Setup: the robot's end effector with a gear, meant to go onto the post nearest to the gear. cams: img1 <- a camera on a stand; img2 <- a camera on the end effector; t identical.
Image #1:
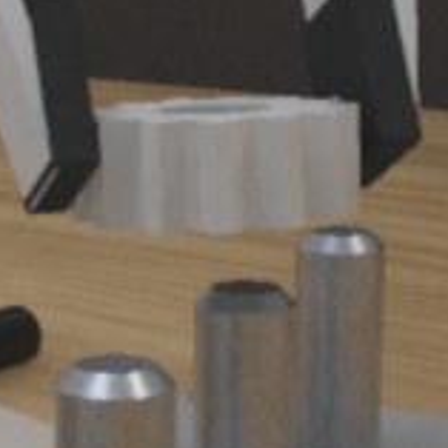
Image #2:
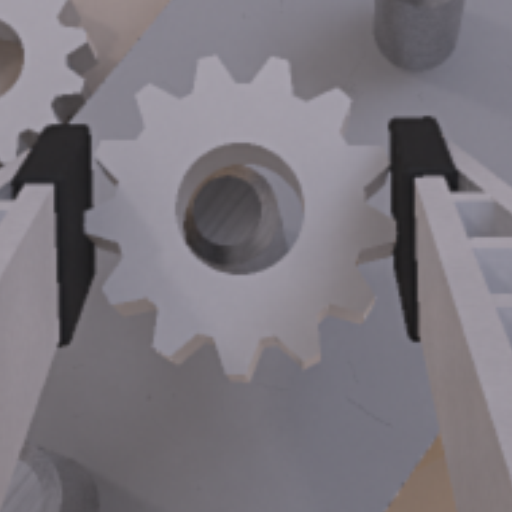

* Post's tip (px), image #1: (245, 287)
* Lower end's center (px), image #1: (216, 213)
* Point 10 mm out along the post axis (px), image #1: (246, 204)
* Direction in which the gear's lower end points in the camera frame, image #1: [0.04, 0.98, 0.18]
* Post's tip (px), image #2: (227, 210)
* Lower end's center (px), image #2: (244, 225)
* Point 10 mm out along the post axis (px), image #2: (221, 193)
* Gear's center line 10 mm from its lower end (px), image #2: (240, 211)
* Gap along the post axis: 8.5 mm
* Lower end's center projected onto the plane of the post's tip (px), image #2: (248, 238)
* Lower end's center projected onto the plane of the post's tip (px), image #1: (216, 282)

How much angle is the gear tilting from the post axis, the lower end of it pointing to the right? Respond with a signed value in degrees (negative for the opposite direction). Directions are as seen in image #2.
-1.4

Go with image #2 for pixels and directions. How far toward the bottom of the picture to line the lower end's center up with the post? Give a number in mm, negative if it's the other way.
-3.4

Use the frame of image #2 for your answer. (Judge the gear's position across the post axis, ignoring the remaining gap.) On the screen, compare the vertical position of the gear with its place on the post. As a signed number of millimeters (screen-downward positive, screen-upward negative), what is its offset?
+3.4 mm

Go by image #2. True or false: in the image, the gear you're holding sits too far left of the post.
False

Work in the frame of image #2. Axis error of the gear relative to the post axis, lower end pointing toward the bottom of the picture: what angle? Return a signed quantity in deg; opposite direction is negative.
-2.1

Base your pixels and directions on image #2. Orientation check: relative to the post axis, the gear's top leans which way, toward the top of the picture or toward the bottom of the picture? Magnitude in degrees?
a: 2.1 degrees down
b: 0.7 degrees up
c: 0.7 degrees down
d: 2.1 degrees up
a

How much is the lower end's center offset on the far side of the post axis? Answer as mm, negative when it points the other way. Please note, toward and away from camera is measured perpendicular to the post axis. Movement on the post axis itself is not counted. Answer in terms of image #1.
2.3
